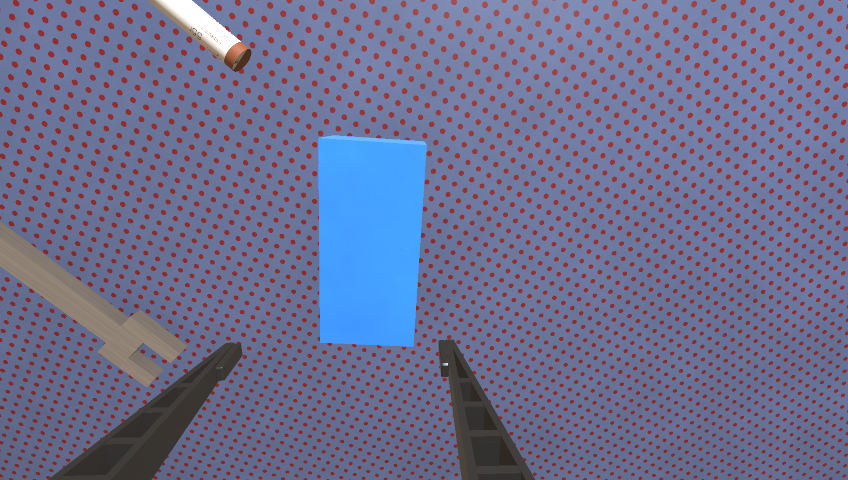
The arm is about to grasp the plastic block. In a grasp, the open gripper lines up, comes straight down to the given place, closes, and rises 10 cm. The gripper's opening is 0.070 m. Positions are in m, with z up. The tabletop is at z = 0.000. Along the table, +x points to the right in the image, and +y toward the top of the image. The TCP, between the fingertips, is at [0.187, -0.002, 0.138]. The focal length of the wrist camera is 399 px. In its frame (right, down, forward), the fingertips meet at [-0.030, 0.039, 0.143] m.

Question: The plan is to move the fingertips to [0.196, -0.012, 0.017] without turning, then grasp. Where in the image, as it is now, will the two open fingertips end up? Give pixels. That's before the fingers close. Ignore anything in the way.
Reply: [332, 261] and [439, 260]

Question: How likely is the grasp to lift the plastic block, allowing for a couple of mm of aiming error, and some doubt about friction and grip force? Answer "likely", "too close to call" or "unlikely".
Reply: unlikely
